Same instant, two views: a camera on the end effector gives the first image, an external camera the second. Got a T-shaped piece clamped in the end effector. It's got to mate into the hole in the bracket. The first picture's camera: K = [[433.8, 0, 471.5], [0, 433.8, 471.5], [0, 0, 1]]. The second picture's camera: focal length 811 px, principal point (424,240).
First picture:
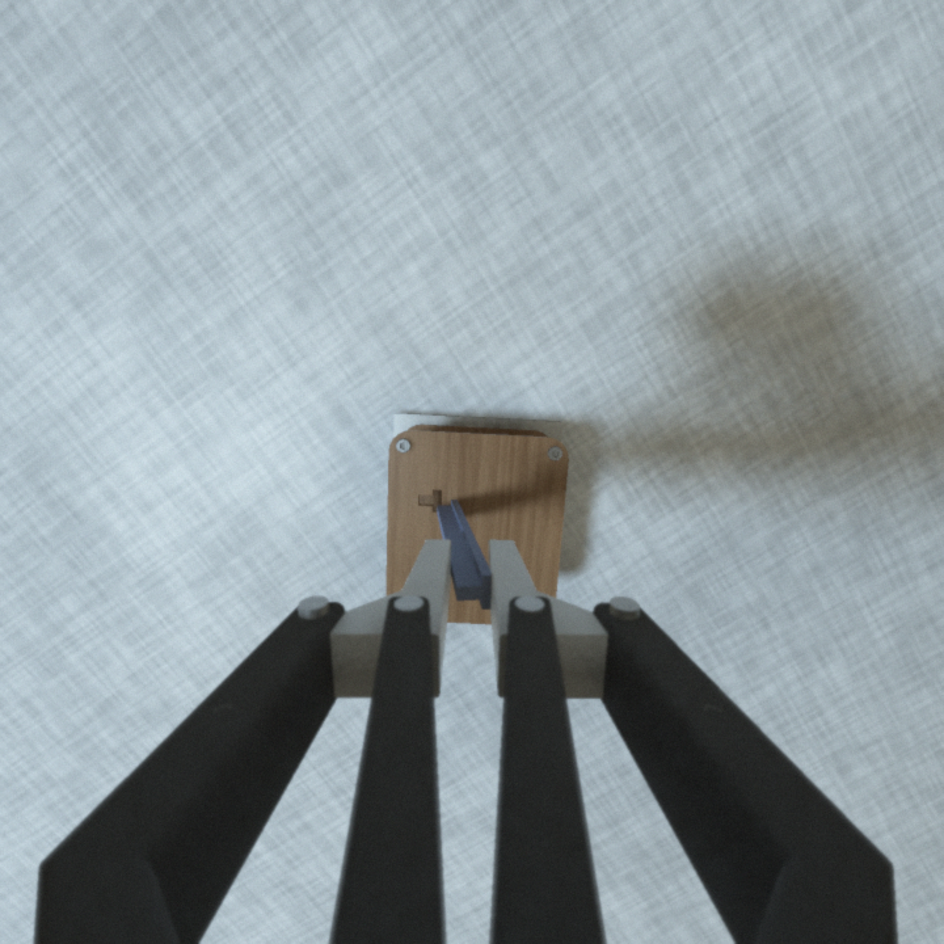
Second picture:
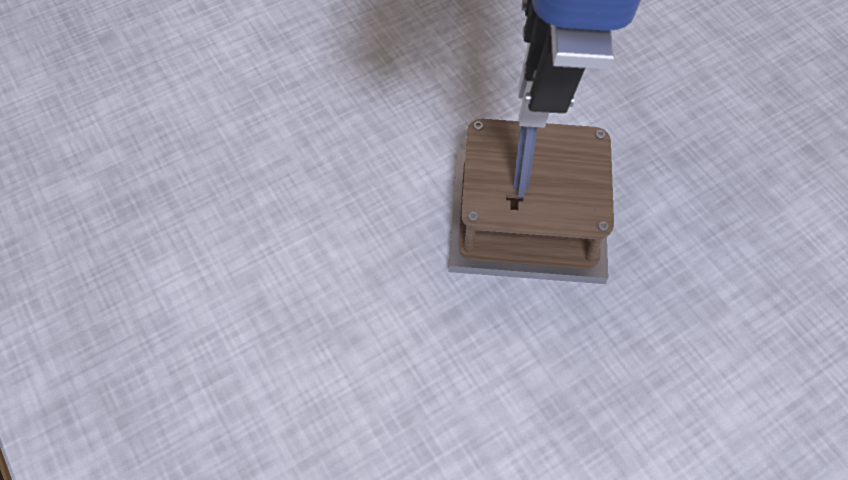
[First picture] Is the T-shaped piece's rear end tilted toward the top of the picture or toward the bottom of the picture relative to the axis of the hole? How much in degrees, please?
1.3° up
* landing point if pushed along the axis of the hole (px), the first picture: (447,508)
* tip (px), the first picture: (447,509)
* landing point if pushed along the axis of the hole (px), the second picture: (520,192)
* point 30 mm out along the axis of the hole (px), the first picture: (421,524)
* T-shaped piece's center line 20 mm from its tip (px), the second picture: (524,164)
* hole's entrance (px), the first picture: (430,500)
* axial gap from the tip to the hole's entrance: 0.07 cm

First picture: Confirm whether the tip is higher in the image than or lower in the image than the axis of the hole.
lower
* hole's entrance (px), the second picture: (514,202)

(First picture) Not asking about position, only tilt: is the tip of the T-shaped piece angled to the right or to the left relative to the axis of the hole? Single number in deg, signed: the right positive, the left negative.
-7.3
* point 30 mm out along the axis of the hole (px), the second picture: (521,168)
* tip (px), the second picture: (520,191)
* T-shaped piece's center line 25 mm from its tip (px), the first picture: (453,527)

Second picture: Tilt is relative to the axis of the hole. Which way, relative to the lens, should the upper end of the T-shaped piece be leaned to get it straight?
Toward the lens

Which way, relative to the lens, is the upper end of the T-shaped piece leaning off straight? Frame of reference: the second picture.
Away from the lens

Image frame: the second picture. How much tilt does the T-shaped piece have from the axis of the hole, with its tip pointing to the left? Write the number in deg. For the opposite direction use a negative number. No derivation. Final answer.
-2.8

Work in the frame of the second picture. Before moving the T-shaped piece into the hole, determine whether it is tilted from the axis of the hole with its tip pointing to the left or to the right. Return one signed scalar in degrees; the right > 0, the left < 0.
2.8
